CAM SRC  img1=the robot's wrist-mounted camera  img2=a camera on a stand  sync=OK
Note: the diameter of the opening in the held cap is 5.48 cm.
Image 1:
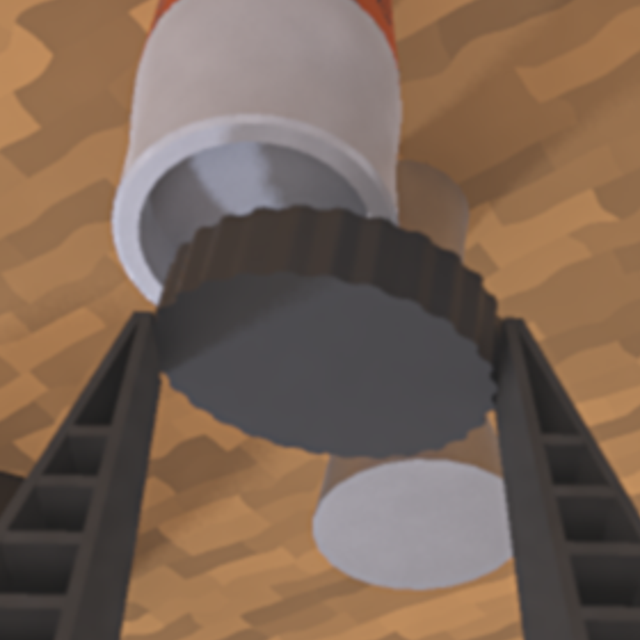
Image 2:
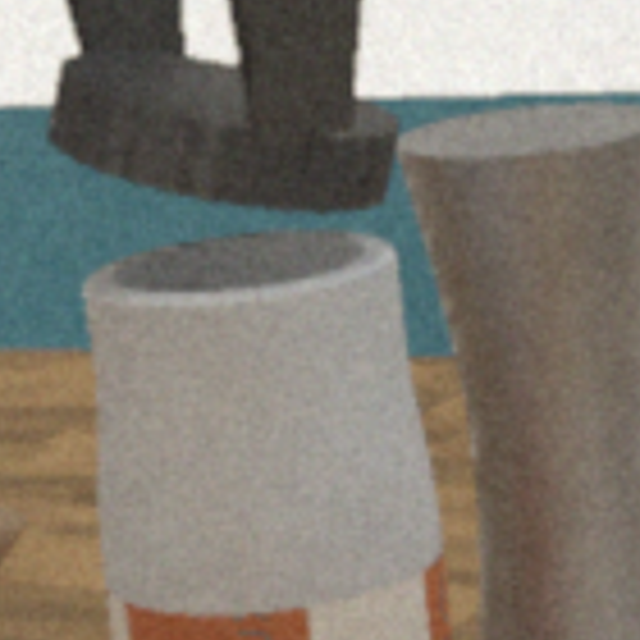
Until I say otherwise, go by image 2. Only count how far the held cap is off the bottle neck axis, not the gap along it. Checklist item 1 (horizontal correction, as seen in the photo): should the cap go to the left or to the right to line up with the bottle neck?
Right

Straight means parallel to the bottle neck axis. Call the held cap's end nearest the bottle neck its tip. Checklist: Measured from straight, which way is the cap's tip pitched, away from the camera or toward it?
The tip is pitched 2° away from the camera.

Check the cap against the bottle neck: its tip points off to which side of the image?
Left

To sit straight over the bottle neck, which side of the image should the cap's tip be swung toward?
Right

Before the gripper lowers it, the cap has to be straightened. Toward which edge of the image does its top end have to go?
Left

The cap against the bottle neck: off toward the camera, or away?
away

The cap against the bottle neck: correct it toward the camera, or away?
toward the camera
